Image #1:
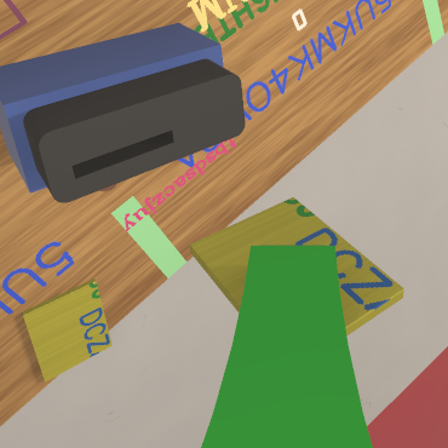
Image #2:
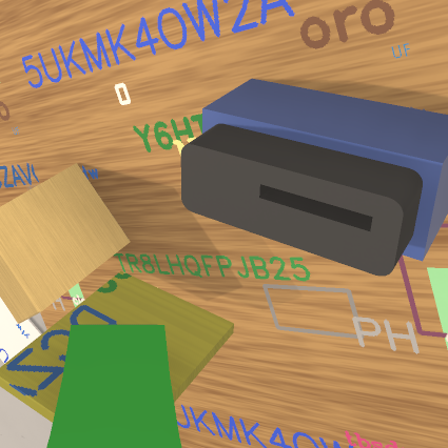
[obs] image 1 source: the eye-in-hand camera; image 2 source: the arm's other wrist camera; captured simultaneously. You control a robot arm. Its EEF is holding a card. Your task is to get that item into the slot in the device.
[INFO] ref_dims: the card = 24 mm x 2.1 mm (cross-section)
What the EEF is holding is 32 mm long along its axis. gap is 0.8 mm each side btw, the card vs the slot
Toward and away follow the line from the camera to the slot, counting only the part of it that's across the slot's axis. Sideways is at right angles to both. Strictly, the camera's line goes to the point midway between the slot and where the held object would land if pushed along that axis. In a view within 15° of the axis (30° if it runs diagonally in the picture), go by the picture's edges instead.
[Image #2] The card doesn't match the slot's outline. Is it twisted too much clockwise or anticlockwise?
clockwise
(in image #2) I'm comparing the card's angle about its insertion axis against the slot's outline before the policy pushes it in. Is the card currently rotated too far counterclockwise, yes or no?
No.
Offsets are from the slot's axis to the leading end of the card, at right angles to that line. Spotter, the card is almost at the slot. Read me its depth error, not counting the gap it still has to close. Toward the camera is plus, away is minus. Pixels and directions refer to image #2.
-4.7 mm
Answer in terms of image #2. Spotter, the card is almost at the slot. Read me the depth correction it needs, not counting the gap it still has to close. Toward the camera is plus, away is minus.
+4.7 mm
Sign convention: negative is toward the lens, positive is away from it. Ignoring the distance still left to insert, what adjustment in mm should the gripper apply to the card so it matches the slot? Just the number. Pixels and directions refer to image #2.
-4.7
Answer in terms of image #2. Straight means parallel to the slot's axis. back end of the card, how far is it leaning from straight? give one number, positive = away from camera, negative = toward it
-2°
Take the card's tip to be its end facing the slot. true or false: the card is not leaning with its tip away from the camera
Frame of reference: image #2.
false
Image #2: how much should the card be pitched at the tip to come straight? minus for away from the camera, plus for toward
+2°
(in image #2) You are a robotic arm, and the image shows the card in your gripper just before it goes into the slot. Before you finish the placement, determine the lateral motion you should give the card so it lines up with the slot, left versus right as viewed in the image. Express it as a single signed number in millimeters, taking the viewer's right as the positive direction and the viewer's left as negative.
+6.8 mm
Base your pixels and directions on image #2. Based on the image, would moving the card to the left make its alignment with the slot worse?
Yes
